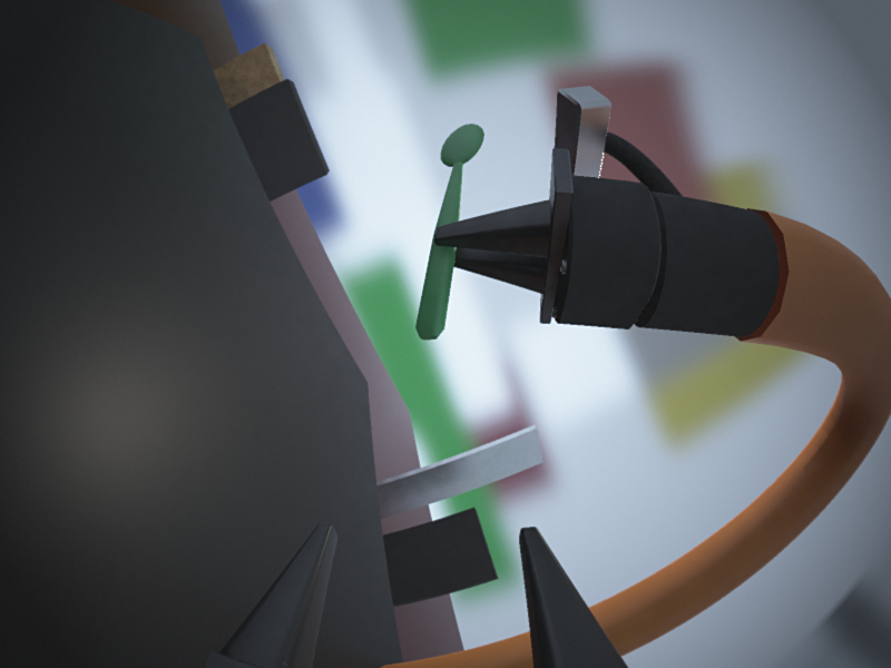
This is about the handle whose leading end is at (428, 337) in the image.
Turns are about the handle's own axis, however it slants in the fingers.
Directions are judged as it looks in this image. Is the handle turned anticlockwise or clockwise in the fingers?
anticlockwise

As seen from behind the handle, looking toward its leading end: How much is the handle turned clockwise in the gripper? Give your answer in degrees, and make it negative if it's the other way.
19
